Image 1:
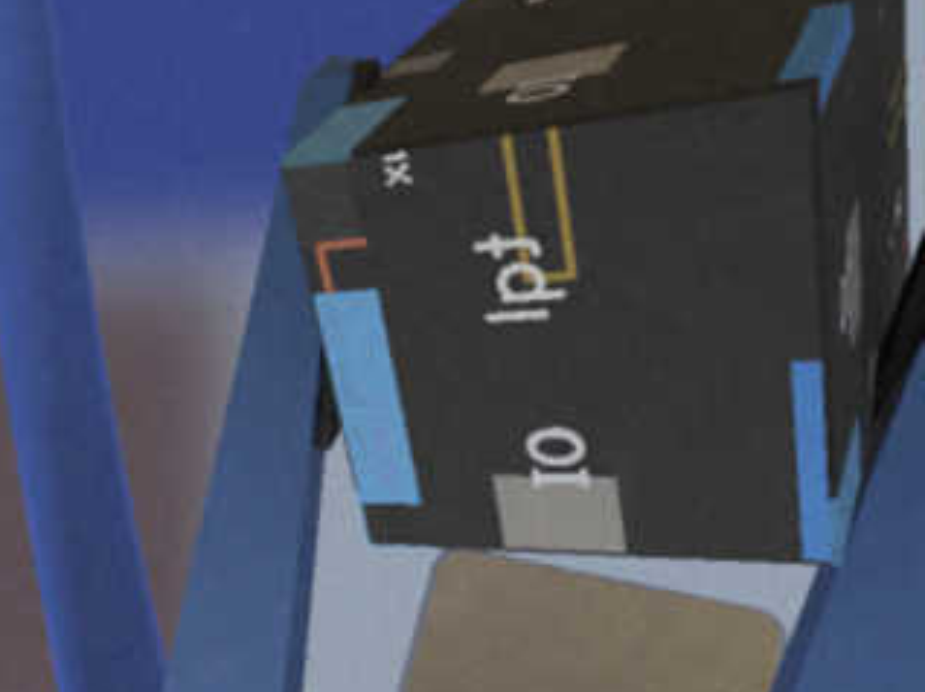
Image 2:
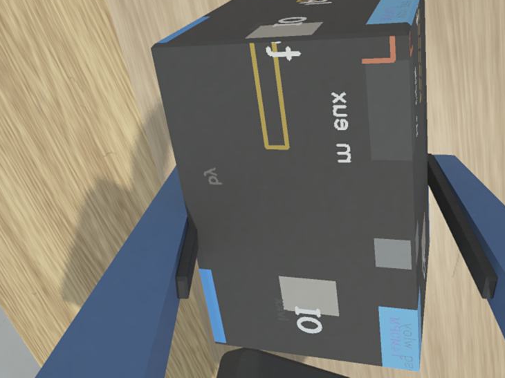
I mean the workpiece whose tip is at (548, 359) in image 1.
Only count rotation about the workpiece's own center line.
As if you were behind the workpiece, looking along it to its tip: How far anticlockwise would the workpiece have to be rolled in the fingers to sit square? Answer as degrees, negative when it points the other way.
17
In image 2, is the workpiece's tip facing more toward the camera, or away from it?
Away
